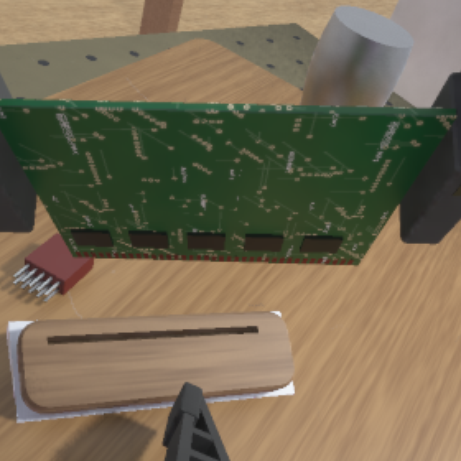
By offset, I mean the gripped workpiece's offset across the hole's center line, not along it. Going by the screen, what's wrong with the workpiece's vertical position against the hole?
It's high
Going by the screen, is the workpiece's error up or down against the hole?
The error is up on the screen.
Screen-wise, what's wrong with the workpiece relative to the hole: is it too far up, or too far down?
It's too far up on the screen.
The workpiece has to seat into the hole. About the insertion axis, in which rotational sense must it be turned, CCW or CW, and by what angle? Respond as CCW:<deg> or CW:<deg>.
CCW:11
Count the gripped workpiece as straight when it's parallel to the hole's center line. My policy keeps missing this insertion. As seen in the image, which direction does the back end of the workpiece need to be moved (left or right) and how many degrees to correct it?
Right, 22 degrees
